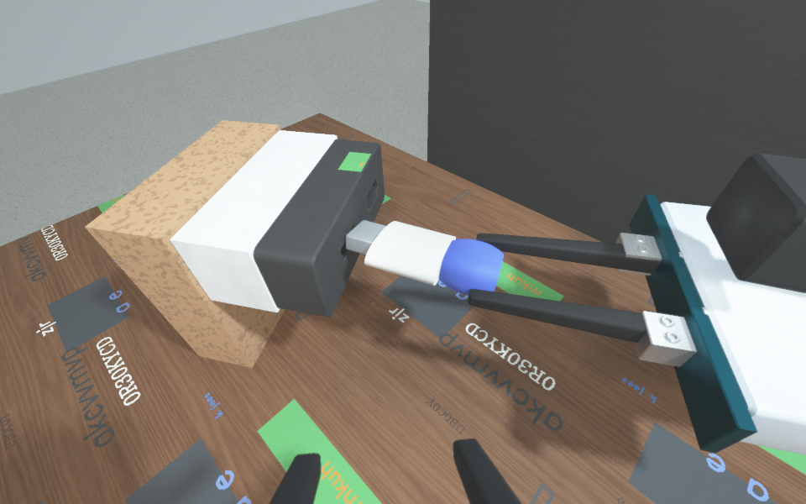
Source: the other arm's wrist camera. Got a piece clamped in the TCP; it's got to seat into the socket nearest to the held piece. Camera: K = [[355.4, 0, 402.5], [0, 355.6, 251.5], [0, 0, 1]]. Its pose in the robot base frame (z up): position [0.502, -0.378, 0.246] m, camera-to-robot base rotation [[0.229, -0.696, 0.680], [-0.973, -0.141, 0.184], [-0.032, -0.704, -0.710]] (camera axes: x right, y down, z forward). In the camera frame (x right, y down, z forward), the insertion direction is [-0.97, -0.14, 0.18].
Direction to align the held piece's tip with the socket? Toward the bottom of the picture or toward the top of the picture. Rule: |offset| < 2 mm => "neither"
Down

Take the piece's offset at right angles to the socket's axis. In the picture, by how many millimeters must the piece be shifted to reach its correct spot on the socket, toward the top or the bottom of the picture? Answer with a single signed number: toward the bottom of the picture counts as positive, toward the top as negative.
+5.3 mm

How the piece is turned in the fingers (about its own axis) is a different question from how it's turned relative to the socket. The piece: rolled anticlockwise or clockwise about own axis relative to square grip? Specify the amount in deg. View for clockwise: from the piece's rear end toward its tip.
16 degrees clockwise

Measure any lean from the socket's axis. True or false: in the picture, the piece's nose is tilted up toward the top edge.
True

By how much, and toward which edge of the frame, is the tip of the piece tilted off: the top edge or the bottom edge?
7° toward the top edge

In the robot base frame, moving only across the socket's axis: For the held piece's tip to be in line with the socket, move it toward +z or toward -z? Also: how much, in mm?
4.1 mm -z

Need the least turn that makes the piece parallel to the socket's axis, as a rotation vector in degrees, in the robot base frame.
[-3, 0, 8]

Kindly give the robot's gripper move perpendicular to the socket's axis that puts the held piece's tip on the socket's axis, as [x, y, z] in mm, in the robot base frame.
[-3.4, 0.0, -4.1]

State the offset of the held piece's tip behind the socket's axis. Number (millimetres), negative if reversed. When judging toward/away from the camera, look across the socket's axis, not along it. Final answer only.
-0.5

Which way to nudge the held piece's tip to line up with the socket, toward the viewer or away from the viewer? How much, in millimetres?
0.5 mm away

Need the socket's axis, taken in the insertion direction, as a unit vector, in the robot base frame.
[0.00, 1.00, 0.00]

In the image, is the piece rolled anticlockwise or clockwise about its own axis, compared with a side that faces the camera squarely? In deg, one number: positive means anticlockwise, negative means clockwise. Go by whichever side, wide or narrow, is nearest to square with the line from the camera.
31

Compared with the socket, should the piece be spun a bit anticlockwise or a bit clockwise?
anticlockwise

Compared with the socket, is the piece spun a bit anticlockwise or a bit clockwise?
clockwise

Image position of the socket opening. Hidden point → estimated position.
[349, 242]

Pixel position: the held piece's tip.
[354, 233]

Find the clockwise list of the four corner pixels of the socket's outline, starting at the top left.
[354, 223], [356, 234], [343, 262], [340, 250]

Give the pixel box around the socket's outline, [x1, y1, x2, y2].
[340, 223, 356, 262]

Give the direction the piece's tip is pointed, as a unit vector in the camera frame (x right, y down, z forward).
[-0.93, -0.26, 0.24]

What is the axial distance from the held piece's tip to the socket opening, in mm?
2.9

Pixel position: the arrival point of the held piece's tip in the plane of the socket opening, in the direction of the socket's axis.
[350, 233]

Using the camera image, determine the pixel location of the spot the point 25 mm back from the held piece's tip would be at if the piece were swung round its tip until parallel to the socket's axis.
[396, 239]
